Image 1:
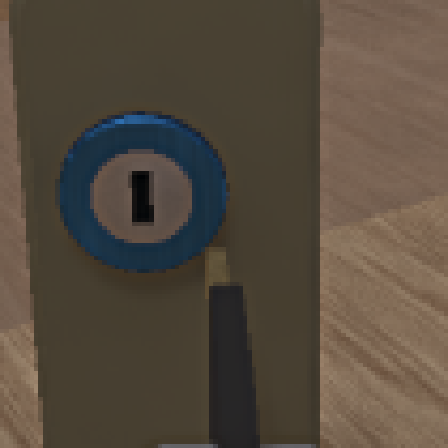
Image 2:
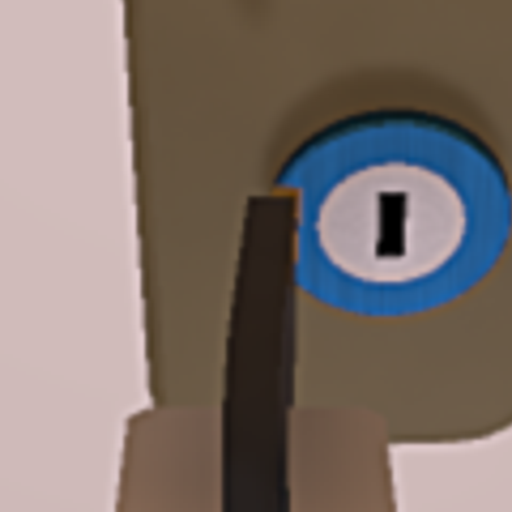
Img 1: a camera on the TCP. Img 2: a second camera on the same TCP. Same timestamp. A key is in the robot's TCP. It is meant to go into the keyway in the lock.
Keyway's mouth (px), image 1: [142, 197]
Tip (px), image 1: [215, 258]
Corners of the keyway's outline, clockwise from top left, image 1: [130, 171], [151, 171], [153, 223], [133, 224]
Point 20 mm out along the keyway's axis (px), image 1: [127, 275]
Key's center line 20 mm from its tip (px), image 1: [224, 364]
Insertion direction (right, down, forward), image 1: [0.00, -0.31, 0.95]
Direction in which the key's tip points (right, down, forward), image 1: [-0.07, -0.41, 0.91]
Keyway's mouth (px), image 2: [391, 224]
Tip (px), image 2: [287, 197]
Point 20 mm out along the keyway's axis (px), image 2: [408, 371]
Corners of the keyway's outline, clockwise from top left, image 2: [377, 191], [407, 190], [405, 256], [376, 257]
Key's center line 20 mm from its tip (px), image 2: [273, 325]
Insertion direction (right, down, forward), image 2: [0.00, -0.39, 0.92]
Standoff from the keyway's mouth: 4.5 mm
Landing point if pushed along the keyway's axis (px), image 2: [286, 167]
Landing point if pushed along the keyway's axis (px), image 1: [215, 241]
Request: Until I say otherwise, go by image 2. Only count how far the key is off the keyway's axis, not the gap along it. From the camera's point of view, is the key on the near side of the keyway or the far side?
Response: The near side.
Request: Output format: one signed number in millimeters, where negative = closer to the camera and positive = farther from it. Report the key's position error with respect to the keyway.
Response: -7.0
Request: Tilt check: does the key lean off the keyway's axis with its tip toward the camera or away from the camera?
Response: Away
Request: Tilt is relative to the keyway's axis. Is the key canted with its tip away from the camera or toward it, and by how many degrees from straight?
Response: Tip away from the camera, 7°
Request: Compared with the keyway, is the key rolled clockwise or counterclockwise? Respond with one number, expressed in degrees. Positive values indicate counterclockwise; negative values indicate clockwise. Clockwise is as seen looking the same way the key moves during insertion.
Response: -1
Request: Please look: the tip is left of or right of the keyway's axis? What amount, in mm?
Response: 8.8 mm left
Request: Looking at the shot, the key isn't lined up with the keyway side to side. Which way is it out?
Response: Left
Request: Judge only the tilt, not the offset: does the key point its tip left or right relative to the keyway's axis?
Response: Right
